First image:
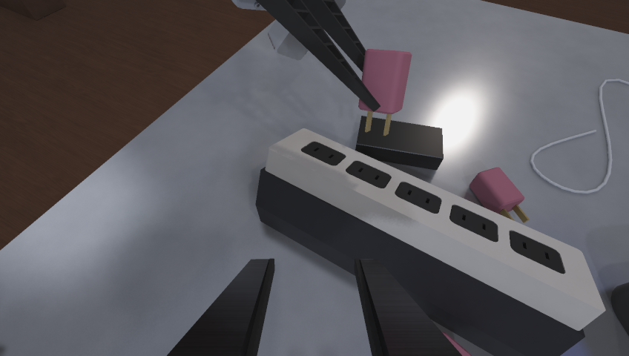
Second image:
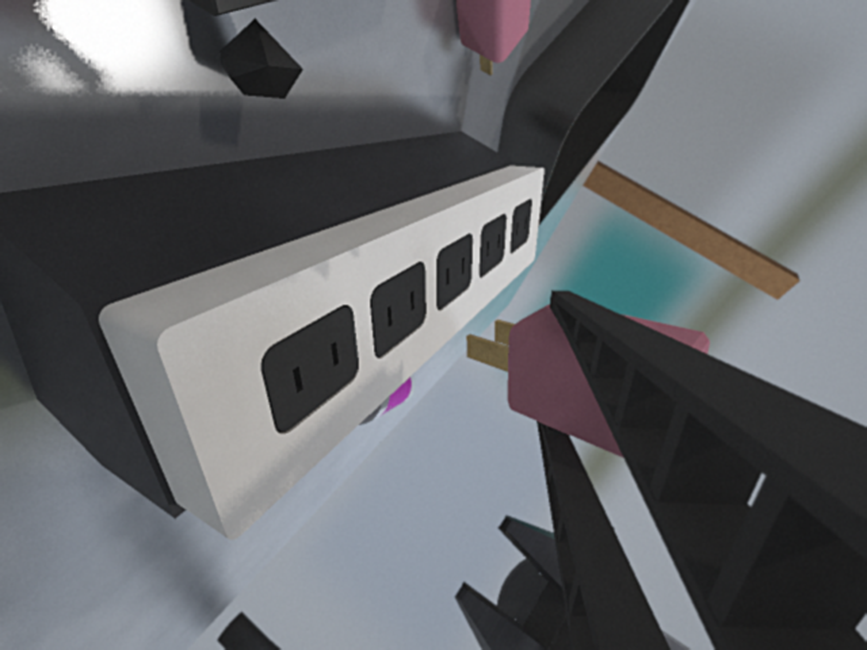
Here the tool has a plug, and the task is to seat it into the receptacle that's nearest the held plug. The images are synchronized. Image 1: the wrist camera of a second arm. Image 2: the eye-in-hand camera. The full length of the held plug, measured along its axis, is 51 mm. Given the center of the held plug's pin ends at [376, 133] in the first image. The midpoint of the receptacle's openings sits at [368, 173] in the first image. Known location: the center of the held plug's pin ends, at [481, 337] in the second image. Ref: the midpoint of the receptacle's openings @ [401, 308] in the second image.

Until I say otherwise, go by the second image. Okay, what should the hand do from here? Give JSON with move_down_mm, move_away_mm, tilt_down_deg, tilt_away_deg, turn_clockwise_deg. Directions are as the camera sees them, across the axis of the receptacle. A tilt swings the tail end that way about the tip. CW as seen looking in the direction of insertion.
{"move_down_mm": -2.2, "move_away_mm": 4.5, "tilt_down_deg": -2, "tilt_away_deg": 13, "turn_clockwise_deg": -4}
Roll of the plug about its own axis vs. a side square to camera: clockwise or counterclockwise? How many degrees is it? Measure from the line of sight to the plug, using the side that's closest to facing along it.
Counterclockwise, 29.8°
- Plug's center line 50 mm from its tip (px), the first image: [389, 51]
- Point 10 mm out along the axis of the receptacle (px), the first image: [373, 161]
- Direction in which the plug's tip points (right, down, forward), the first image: [-0.07, 0.92, 0.39]
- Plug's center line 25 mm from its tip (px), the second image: [566, 364]
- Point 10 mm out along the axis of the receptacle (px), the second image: [428, 315]
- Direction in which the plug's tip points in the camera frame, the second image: [-0.74, -0.22, 0.63]
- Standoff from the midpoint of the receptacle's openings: 30 mm
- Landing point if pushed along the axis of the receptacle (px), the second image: [392, 313]
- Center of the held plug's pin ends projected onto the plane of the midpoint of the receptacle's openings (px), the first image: [362, 170]
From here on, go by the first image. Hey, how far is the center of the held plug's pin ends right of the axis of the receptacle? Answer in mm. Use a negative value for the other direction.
-5
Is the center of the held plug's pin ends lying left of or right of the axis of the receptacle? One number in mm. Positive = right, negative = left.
-5
